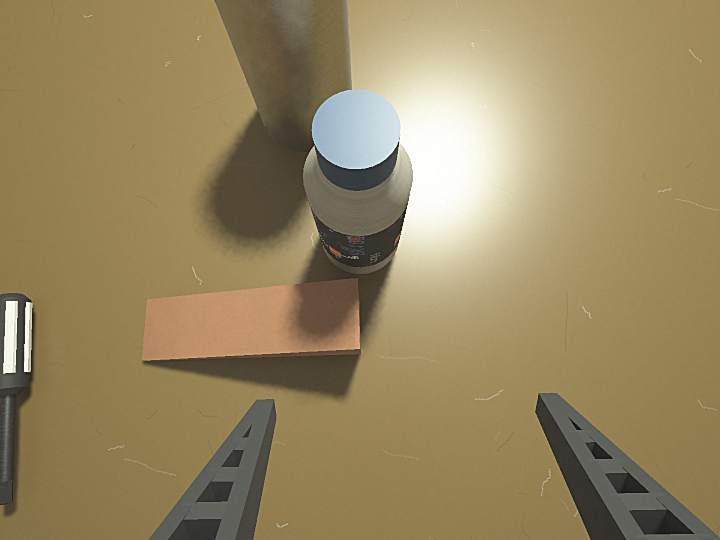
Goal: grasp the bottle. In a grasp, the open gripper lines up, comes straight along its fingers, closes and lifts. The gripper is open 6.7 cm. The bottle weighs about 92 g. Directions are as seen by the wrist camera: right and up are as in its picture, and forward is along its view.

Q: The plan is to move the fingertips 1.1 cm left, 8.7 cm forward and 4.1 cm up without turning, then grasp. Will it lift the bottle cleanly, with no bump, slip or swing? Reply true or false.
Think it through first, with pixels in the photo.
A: Open fingertips: (287, 257) and (436, 253)
Their height above the table: 4.0 cm
Way in: clear.
The fingers overlap it by 0.2 cm from their tips.
They only catch its edge, so the first finger pushes it aside.
Answer: false

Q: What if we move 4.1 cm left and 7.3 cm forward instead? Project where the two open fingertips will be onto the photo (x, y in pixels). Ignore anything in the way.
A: (210, 355) and (371, 351)

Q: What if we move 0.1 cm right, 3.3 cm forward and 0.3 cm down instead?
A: (296, 387) and (500, 383)

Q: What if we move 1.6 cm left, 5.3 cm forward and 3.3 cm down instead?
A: (259, 452) and (439, 448)

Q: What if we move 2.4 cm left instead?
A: (183, 408) and (444, 402)

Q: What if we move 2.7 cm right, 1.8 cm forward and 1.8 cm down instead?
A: (377, 450) and (604, 445)

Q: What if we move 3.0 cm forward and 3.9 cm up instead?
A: (292, 258) and (500, 253)

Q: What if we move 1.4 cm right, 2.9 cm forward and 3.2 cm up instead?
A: (334, 281) and (544, 276)

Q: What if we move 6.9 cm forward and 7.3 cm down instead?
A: (307, 533) and (470, 530)
